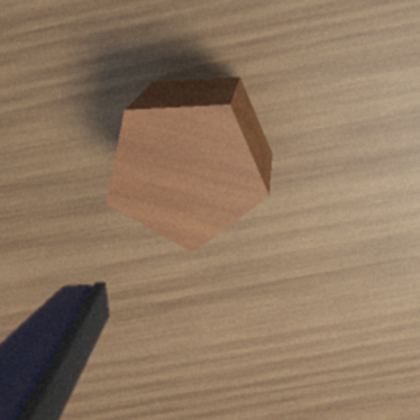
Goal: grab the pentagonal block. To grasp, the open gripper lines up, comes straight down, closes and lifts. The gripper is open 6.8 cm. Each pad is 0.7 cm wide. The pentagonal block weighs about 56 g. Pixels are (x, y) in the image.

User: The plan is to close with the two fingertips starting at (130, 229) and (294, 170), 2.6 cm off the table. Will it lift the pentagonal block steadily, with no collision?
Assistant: Yes.
